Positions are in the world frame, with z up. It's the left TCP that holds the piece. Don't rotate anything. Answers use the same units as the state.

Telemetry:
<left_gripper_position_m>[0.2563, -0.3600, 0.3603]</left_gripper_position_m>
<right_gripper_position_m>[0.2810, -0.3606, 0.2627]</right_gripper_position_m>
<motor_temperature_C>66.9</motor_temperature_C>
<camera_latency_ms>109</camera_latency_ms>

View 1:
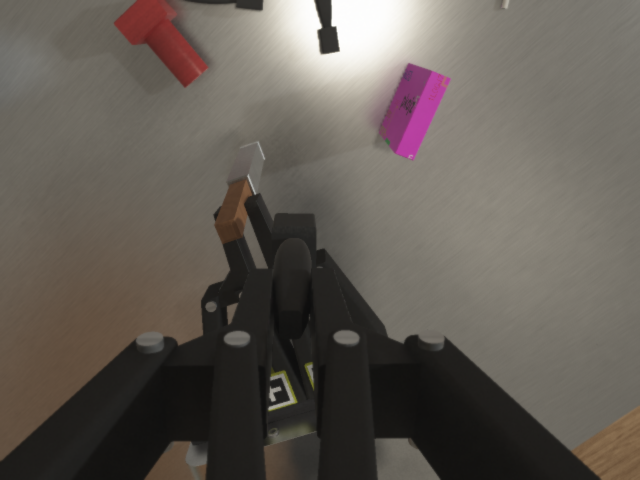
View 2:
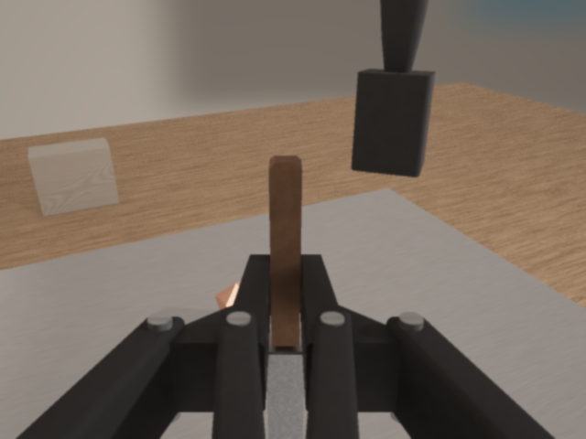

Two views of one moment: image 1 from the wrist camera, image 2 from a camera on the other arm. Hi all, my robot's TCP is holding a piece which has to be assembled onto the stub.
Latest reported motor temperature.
66.9 C
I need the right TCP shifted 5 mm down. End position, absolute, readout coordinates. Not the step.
[0.2810, -0.3606, 0.2577]
